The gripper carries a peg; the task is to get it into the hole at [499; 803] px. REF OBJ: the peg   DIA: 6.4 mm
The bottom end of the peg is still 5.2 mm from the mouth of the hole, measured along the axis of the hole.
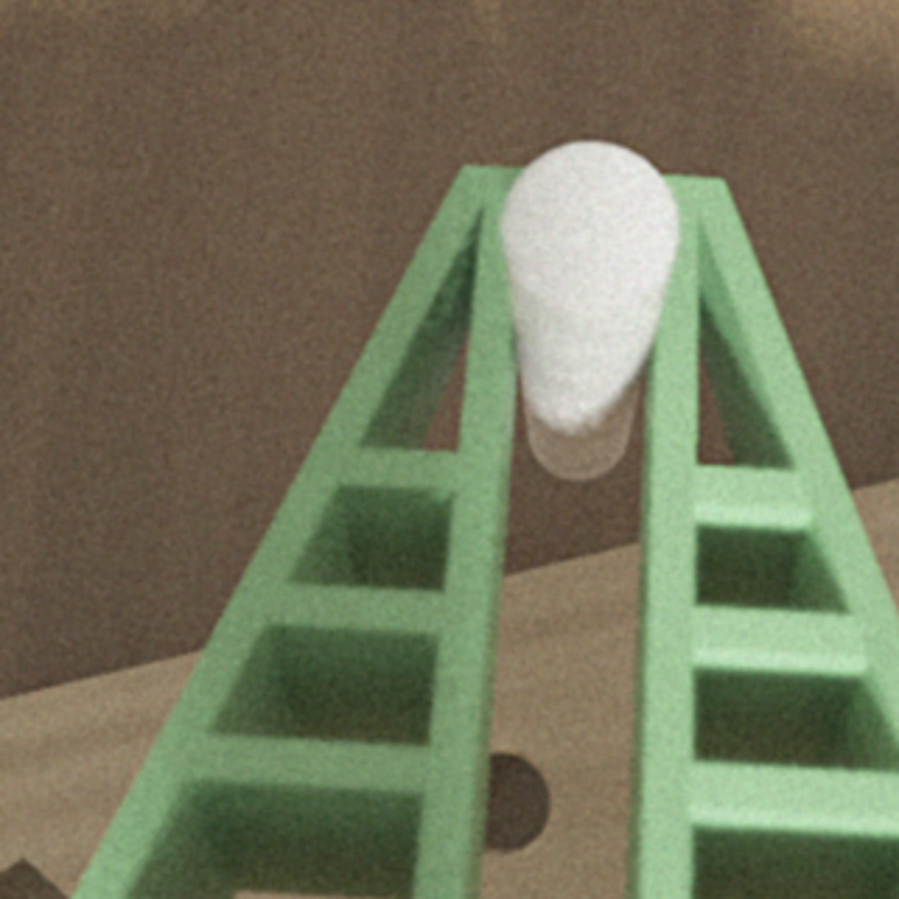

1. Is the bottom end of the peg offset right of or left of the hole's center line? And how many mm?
5 mm right
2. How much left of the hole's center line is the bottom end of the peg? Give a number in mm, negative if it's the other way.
-5
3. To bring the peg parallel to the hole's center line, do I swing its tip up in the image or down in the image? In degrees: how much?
0 deg
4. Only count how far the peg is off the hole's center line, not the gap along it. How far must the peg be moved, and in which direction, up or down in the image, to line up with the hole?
24 mm down
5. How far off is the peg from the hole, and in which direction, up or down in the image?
24 mm up
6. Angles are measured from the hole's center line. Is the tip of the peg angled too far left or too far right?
Too far left
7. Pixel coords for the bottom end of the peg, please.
[578, 430]
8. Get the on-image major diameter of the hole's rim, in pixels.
103
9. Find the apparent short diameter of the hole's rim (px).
101
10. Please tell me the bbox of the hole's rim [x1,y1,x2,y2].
[449, 752, 550, 855]
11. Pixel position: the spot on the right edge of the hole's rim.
[550, 804]
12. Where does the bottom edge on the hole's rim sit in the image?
[499, 855]
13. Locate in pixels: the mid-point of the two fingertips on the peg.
[590, 216]
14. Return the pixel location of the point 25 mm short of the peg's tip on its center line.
[582, 362]
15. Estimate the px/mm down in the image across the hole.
15.5
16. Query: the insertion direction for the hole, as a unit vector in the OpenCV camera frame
[0.07, 0.11, 0.99]
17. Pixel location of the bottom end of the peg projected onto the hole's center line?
[491, 807]
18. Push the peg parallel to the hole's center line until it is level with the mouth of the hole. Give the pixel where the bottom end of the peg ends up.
[582, 441]
